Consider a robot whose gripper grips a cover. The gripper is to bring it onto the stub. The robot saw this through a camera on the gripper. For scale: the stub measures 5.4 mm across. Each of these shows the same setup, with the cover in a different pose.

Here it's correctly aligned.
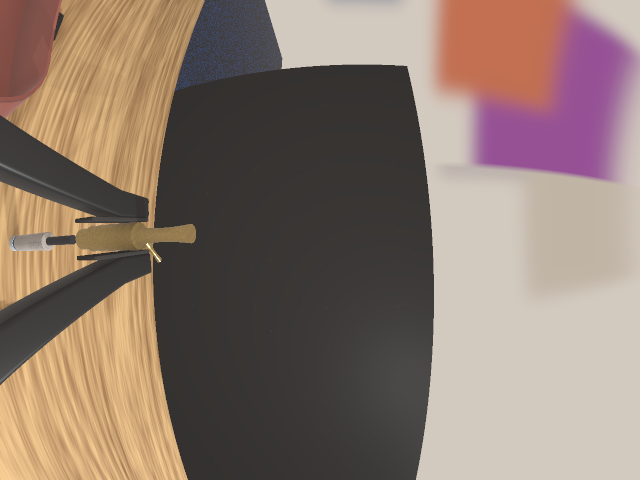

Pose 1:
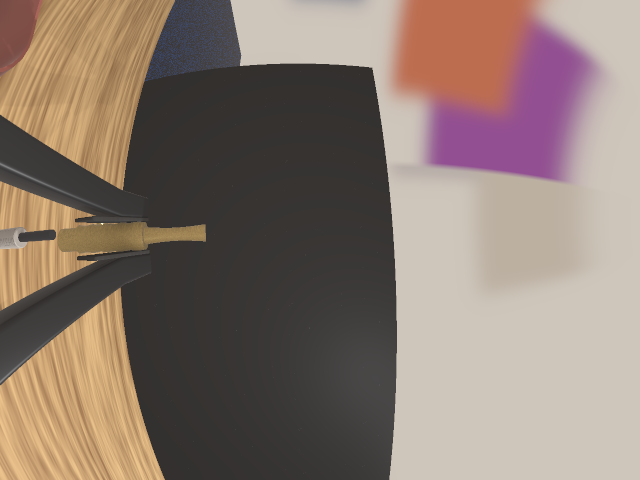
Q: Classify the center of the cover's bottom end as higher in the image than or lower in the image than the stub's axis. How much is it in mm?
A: 3.2 mm lower
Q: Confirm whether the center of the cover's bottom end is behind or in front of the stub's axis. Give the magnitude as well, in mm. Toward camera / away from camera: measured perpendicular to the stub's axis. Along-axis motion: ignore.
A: 0.0 mm

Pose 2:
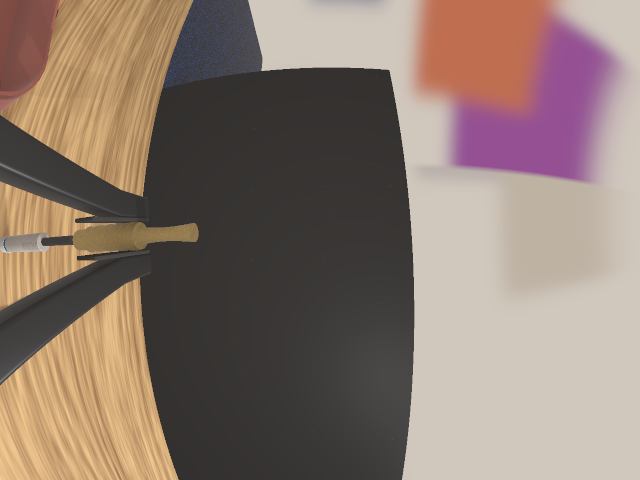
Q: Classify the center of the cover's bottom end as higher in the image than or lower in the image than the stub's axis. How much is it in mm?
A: 0.2 mm lower
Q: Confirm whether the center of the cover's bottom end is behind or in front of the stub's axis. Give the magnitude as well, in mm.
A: 1.3 mm in front

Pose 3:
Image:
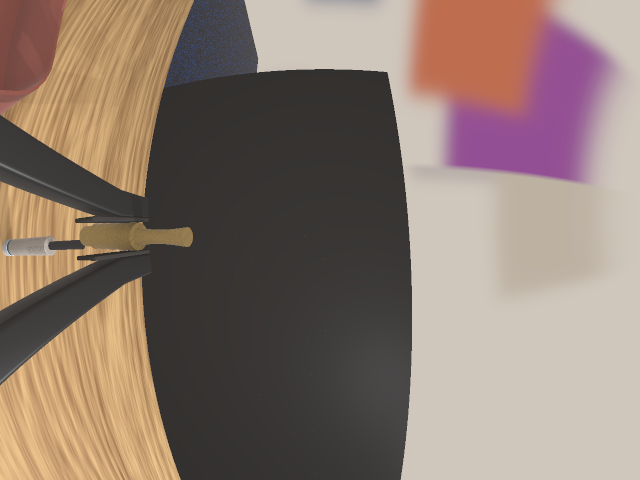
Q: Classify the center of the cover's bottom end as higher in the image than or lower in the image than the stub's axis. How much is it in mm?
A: 4.5 mm higher
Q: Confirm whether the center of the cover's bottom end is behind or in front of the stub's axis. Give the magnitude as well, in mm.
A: 3.2 mm behind

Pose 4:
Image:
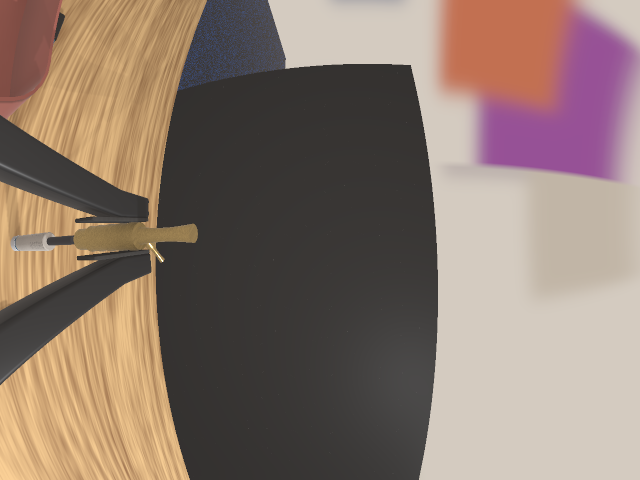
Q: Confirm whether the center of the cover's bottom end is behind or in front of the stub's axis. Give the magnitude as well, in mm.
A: 1.6 mm in front

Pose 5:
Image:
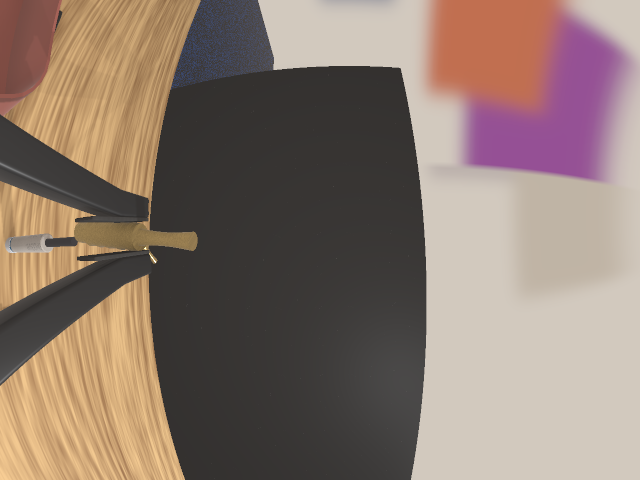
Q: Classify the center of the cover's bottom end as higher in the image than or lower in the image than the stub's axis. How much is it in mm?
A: 4.9 mm higher
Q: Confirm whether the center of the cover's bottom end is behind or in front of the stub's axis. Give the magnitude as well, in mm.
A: 0.1 mm in front

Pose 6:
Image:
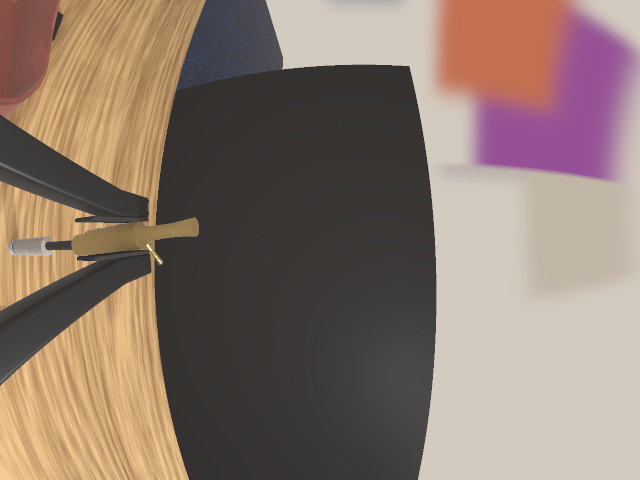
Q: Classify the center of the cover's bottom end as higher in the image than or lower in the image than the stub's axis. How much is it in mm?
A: 0.2 mm lower
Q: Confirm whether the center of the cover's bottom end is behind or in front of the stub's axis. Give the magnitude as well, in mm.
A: 1.5 mm in front

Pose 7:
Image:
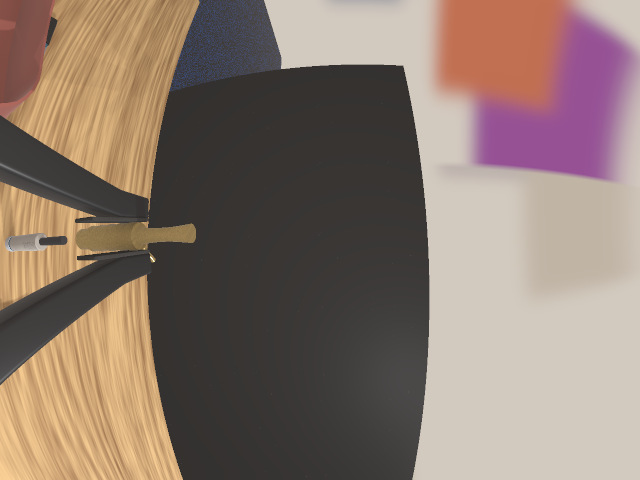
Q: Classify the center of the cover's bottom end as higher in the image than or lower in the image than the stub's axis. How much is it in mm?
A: 0.1 mm lower
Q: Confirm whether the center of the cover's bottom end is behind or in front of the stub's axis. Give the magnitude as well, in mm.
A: 0.1 mm behind
